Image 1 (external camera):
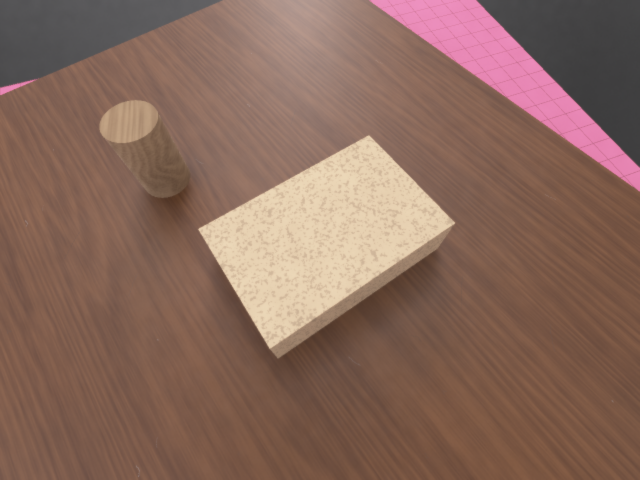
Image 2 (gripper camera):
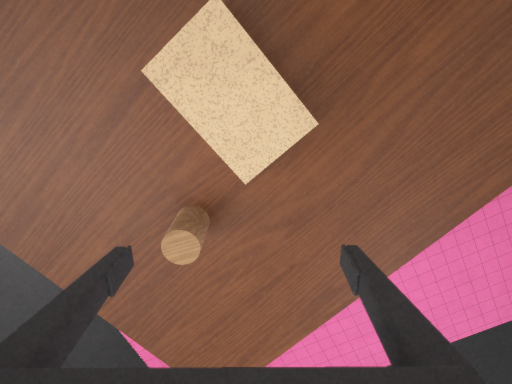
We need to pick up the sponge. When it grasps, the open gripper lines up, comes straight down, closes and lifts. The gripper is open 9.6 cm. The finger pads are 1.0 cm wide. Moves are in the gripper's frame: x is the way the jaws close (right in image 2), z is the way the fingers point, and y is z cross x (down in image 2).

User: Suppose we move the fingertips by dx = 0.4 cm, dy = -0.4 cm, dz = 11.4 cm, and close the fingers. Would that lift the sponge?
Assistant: No

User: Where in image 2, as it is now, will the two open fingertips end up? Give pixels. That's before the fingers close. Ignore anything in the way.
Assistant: (189, 177) and (310, 176)

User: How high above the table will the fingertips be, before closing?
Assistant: 2.3 cm
